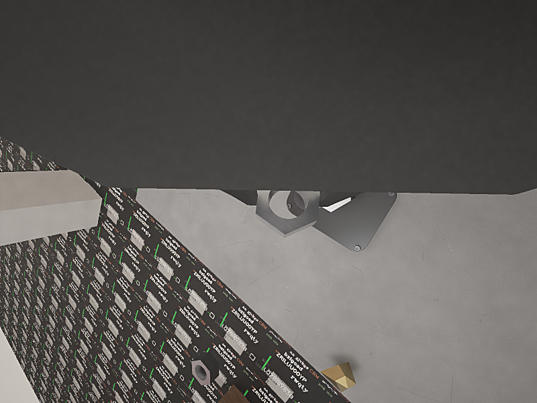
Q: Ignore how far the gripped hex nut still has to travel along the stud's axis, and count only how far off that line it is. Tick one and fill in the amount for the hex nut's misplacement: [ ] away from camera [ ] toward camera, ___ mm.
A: Away from camera, 5.0 mm

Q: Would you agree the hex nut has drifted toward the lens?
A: No

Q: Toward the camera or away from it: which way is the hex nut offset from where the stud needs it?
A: Away

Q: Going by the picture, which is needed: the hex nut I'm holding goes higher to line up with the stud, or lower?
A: higher

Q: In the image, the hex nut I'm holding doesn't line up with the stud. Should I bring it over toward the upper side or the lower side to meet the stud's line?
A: upper

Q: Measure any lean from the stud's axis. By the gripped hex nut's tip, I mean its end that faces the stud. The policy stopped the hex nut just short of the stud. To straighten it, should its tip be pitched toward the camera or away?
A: Its tip should be pitched toward the camera.

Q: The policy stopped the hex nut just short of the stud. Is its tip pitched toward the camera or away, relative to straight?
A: Its tip is pitched away from the camera.

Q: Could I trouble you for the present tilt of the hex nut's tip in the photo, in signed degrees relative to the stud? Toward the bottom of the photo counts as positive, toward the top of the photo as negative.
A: +11.9°
